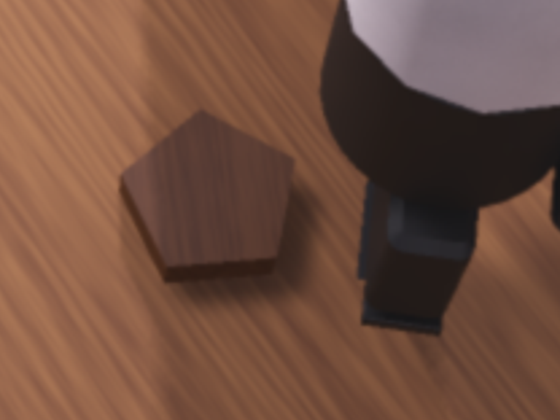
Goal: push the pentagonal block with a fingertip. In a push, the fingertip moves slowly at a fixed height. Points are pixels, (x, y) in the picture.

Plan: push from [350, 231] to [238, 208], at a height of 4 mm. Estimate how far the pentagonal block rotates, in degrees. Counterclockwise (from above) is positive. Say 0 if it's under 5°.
0
